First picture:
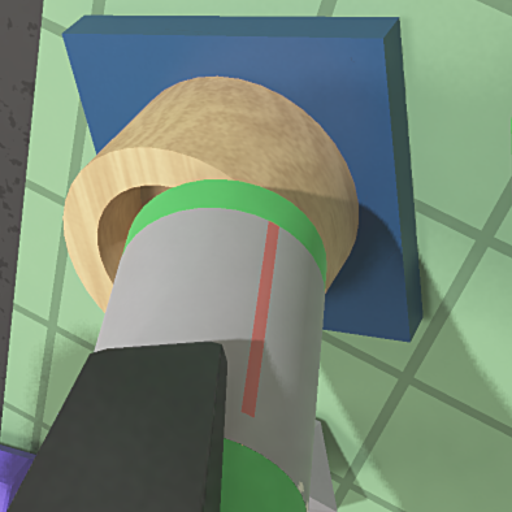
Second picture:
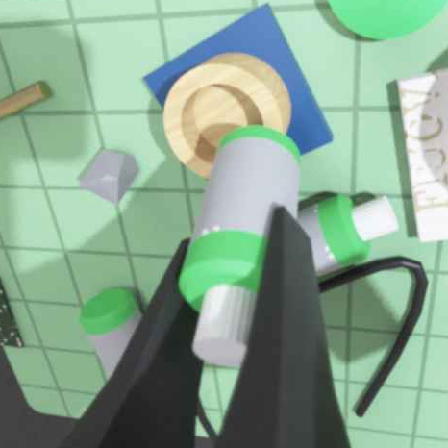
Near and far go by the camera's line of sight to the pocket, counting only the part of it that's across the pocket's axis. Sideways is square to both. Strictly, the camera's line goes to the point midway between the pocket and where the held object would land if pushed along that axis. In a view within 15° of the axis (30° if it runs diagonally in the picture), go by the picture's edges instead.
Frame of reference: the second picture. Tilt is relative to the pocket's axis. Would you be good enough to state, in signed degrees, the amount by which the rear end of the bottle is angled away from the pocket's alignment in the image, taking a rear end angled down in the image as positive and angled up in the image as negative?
+18°
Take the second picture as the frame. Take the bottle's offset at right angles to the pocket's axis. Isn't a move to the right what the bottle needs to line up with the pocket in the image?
No
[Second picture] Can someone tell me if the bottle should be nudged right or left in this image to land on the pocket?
It should be nudged left.
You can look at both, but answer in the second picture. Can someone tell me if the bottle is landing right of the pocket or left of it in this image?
It's landing right of it.
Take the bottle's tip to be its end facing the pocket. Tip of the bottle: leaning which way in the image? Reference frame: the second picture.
Left
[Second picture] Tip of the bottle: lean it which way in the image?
Right
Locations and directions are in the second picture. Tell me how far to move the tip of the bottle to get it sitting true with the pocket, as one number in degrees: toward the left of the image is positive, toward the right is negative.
-4°
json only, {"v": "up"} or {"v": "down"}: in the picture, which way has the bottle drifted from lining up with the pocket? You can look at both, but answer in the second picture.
{"v": "down"}
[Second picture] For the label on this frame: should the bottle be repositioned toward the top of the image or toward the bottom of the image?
Top
